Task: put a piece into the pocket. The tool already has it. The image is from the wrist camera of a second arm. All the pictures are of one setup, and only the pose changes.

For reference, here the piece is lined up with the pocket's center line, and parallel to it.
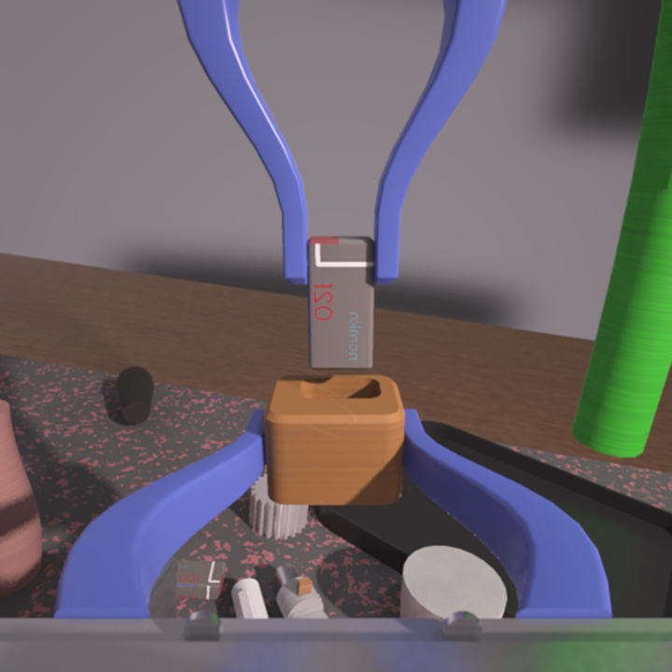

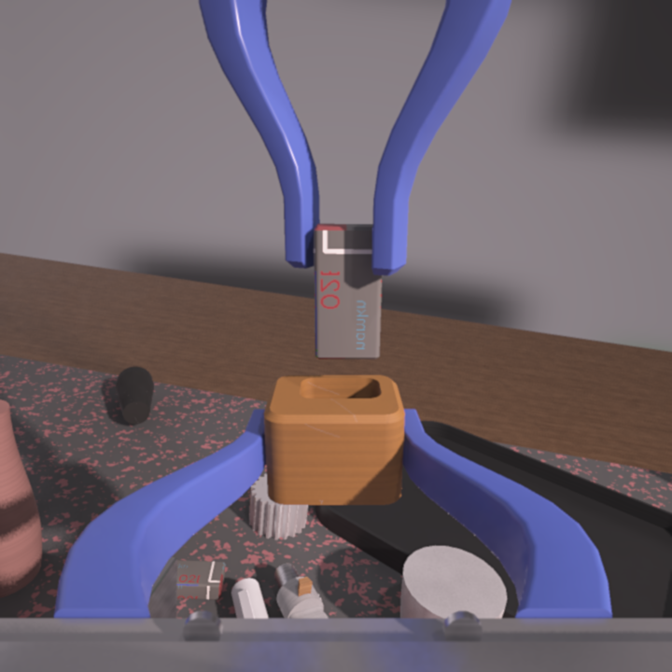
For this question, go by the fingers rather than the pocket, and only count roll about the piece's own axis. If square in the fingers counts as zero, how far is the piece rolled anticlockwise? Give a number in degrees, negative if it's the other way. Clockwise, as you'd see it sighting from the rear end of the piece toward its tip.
26
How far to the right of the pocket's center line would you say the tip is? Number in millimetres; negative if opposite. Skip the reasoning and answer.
1.8
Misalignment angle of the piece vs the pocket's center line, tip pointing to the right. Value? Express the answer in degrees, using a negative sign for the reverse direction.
0
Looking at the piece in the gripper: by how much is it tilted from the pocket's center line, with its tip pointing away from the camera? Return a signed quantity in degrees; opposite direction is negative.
0
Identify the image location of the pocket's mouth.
(340, 387)

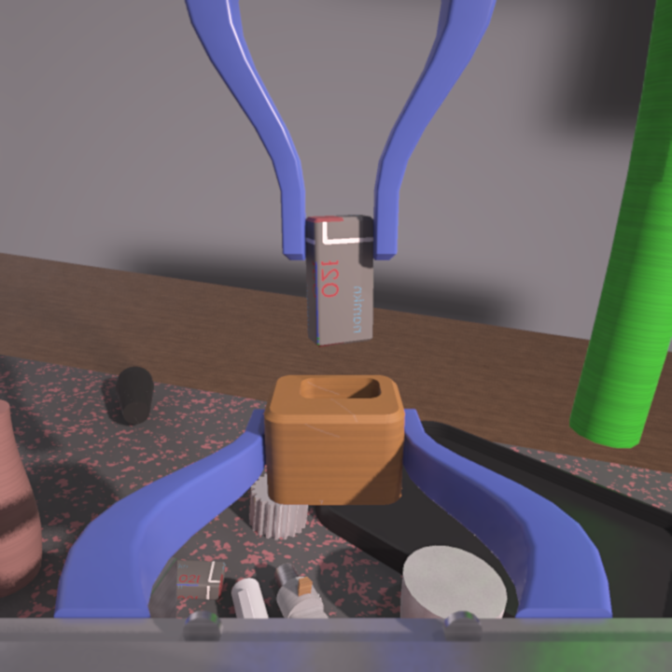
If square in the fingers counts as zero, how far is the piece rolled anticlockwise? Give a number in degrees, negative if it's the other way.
21
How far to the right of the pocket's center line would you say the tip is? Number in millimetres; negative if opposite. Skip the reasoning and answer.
-0.1
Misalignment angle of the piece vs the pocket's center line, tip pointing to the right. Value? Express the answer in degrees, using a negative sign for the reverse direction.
1
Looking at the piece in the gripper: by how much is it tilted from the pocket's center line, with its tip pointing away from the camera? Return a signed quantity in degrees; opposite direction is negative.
0
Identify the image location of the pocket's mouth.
(340, 387)

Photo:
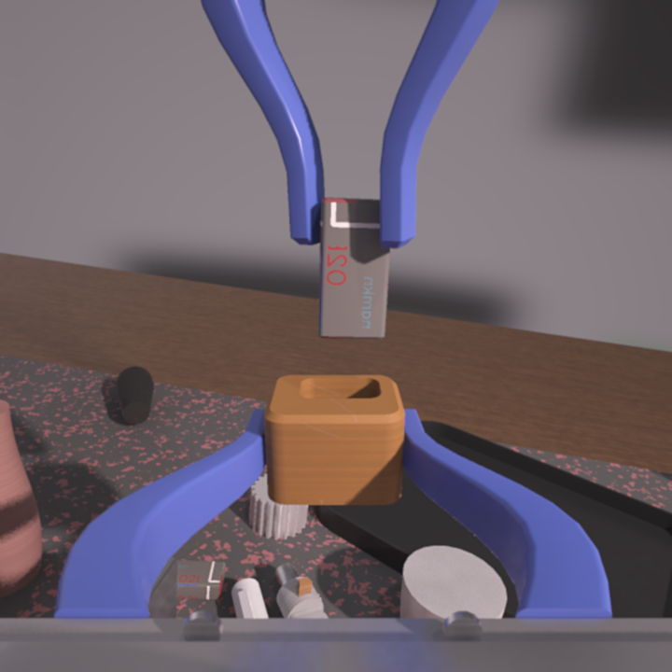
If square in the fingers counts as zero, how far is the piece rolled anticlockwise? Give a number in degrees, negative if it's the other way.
29
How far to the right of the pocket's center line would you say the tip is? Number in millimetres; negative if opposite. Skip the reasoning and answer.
2.7
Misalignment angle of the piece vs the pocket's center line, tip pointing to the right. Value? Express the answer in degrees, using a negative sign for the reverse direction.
-2
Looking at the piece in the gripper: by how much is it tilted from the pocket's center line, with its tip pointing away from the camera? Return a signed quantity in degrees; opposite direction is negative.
-1
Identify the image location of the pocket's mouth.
(340, 387)

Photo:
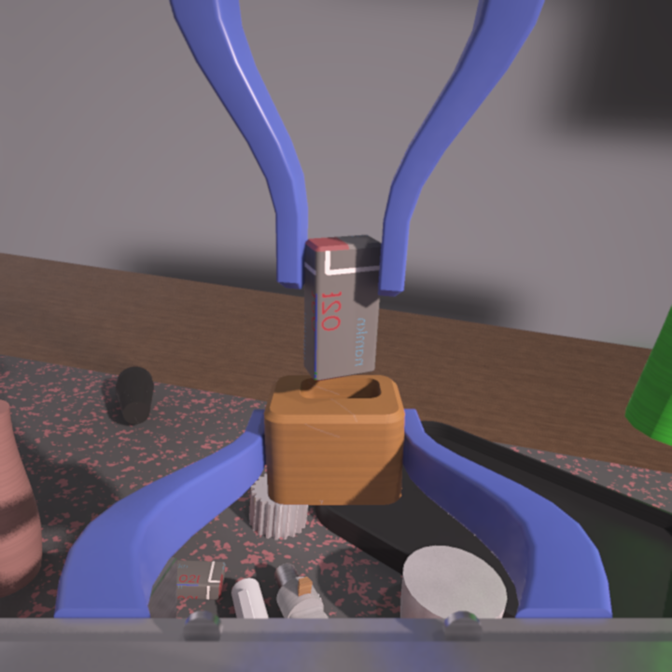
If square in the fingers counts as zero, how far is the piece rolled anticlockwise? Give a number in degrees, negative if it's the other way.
30
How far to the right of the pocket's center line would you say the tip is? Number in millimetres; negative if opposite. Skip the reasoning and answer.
-0.4
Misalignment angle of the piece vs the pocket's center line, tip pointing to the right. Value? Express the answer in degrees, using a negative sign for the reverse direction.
-2
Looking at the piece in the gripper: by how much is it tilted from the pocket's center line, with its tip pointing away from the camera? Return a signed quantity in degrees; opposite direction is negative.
7
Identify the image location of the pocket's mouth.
(340, 387)

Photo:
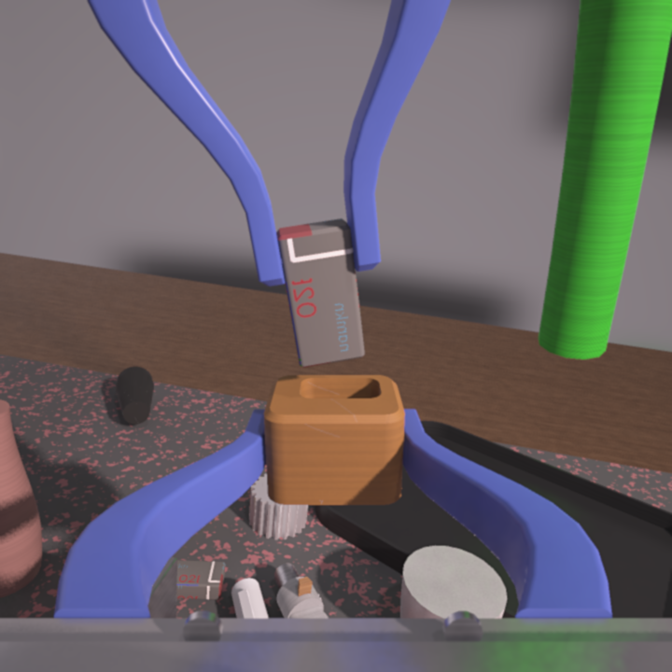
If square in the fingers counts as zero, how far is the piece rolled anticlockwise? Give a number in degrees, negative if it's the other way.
0
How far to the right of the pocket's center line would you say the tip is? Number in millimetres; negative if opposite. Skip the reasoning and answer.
-2.7
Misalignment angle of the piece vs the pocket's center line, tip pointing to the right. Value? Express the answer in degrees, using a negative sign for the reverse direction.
7
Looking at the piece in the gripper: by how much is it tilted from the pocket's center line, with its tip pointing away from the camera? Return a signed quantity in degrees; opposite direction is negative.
8
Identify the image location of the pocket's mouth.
(340, 387)

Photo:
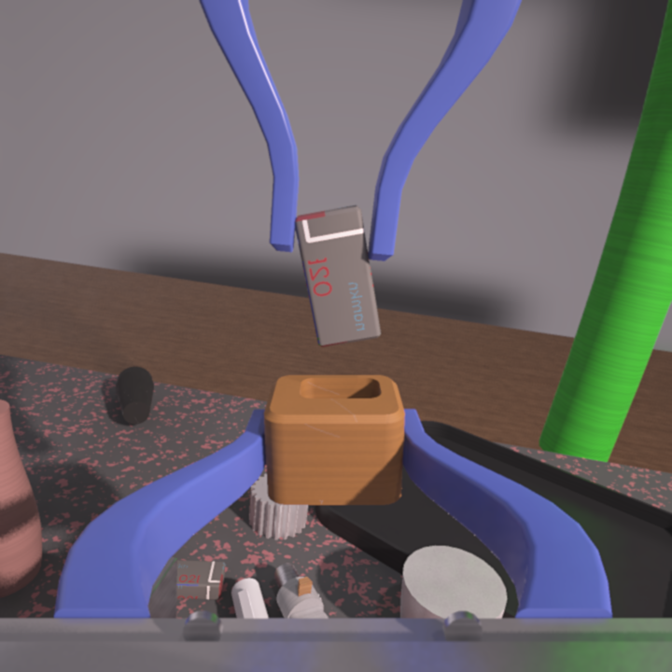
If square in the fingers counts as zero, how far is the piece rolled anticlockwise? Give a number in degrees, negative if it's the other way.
0
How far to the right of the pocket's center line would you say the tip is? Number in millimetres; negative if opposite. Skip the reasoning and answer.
2.5
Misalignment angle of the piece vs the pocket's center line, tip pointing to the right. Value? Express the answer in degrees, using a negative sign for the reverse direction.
10
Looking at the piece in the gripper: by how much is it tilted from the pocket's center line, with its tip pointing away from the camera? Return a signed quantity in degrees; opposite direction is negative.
0
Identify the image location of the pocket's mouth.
(340, 387)

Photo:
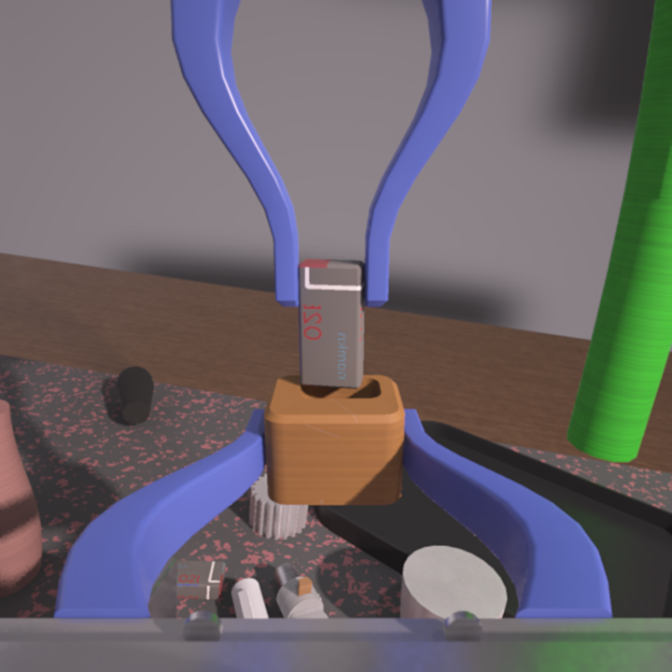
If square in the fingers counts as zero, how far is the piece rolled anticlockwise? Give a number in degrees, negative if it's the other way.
-9
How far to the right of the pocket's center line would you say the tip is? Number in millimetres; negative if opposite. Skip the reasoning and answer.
-2.4
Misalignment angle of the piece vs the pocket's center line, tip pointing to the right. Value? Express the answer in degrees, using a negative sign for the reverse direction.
0
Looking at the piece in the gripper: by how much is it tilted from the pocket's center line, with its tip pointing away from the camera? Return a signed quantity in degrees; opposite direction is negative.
0
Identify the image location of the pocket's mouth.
(340, 387)
